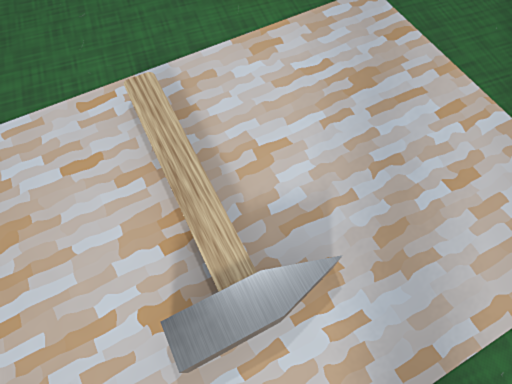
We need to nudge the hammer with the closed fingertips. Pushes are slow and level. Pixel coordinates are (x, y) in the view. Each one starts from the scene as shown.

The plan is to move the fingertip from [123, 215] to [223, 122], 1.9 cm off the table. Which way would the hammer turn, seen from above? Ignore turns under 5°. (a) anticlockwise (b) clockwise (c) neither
b

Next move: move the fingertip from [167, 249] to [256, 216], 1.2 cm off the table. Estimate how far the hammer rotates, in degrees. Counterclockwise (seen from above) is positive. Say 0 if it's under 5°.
-42

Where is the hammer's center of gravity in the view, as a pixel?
[237, 294]

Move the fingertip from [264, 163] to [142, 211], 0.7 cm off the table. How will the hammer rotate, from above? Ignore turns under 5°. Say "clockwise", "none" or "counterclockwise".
counterclockwise

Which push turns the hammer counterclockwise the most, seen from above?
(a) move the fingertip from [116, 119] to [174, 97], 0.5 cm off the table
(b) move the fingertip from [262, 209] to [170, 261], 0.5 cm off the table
(b)

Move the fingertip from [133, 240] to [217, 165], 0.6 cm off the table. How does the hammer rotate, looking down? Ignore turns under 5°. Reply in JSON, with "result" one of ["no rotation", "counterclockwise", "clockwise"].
{"result": "clockwise"}

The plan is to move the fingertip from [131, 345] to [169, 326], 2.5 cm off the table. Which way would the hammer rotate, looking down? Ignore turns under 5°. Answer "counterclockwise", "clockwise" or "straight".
straight

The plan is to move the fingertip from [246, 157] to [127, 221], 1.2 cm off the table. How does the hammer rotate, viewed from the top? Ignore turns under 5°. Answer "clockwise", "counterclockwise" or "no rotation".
counterclockwise

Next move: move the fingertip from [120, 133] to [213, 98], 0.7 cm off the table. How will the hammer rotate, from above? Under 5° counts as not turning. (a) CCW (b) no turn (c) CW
c
